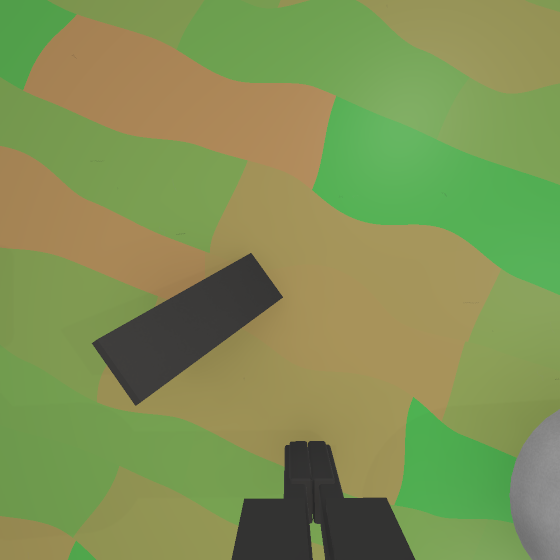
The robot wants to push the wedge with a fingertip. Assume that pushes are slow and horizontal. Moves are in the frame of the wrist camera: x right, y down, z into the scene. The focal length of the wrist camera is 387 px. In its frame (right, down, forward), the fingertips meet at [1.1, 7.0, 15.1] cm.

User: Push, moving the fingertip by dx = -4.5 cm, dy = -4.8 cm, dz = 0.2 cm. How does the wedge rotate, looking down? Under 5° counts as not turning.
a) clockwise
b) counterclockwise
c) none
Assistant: a

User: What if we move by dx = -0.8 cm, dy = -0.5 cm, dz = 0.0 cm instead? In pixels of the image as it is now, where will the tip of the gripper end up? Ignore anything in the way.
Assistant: [287, 445]
